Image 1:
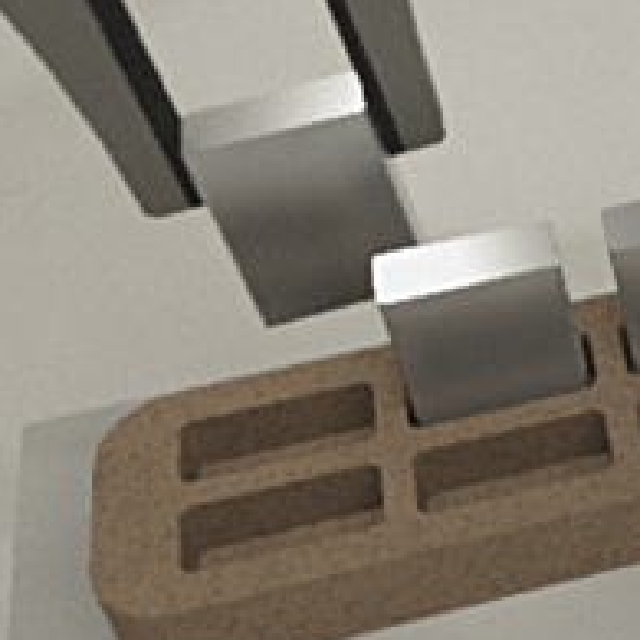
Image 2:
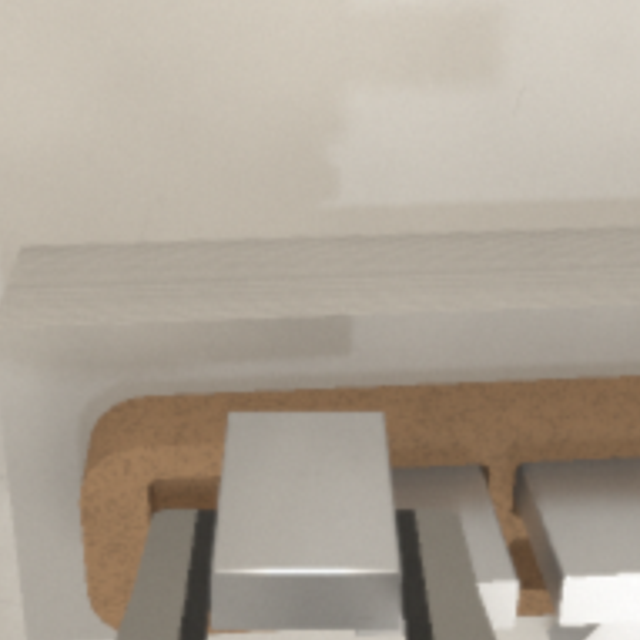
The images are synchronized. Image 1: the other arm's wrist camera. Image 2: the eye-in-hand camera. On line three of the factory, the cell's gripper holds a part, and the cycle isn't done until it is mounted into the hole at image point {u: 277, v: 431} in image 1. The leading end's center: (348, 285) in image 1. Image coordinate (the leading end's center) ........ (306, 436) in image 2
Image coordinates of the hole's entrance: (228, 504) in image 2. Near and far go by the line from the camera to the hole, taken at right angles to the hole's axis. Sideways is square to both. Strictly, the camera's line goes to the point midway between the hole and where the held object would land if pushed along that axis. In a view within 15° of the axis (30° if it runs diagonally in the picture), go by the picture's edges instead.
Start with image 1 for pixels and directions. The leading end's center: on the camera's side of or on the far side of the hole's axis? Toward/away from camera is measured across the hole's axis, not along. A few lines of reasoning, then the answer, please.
Image 1: leading end at (348, 285), hole at (277, 431)
Image 2: leading end at (306, 436), hole at (228, 504)
Let g be the gap along the axis, d the offset away from image 1's camera, and s the offset to the right in image 1
s ≈ 14.2 mm
In image 1 it looks 14.5 mm out along the axis: 0.71 g + 0.7 d - 0.02 s = 14.5
In image 2 it looks -8.6 mm out along the axis: 0.66 g - 0.73 d - 0.16 s = -8.6
Solving: g = 6.5 mm, d = 14.5 mm
Answer: far side
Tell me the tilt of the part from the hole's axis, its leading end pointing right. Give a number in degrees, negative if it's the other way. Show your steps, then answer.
Leading end at (348, 285)
30 mm back along its center line: (271, 112)
If it were straight, that would be at (289, 112)
The difference has a component of 16.3 px left
At about 8.65 px/mm, that's 16.3 / 8.65 = 1.9 mm
Its back end leans asin(1.9 / 30) = 4° that way, so its leading end points right
Answer: 4
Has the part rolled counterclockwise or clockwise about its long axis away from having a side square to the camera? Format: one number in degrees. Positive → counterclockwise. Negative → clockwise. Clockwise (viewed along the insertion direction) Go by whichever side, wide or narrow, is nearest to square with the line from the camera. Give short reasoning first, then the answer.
Across its leading end, its midline runs from (264, 308) to (432, 262)
Square to the camera, that would run from (266, 319) to (429, 252)
So it's rolled about 12° clockwise
Answer: -12
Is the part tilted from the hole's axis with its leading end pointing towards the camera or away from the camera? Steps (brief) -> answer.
Leading end at (348, 285)
30 mm back along its center line: (271, 112)
If it were straight, that would be at (289, 112)
The difference has a component of 5.7 px away from the camera
At about 4.95 px/mm, that's 5.7 / 4.95 = 1.2 mm
Its back end leans asin(1.2 / 30) = 2° that way, so its leading end points towards the camera
Answer: towards
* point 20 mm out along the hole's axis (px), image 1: (233, 321)
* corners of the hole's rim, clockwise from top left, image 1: (178, 424), (372, 379), (377, 438), (178, 486)
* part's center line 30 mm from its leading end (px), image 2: (306, 602)
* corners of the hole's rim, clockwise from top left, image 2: (146, 479), (308, 472), (307, 528), (150, 536)
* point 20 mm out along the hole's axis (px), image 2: (228, 611)
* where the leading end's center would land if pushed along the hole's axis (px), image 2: (303, 407)
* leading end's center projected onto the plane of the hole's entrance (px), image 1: (360, 319)
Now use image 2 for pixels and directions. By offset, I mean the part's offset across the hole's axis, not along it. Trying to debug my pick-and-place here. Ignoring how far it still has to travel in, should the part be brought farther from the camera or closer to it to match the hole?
Farther
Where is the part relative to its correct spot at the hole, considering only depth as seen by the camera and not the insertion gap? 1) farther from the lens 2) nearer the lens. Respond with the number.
2
